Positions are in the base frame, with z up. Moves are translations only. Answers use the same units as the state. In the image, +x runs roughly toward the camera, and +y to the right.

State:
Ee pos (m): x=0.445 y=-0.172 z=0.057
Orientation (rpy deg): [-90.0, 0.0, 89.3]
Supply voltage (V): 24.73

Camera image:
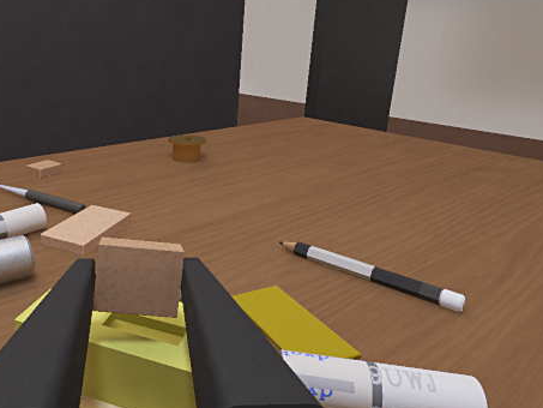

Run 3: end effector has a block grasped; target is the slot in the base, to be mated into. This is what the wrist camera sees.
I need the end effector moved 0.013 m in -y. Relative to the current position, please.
x=0.000 y=-0.013 z=0.000
